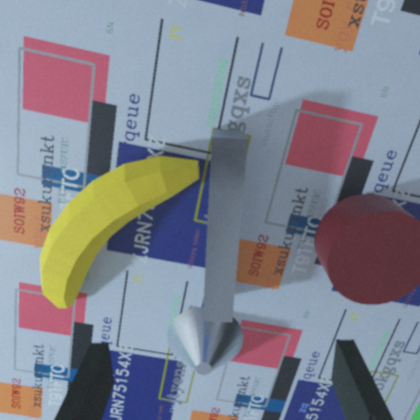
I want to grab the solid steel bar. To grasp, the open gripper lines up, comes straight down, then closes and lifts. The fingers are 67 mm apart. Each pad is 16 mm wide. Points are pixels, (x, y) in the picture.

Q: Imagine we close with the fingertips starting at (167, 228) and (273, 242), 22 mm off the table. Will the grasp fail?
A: No
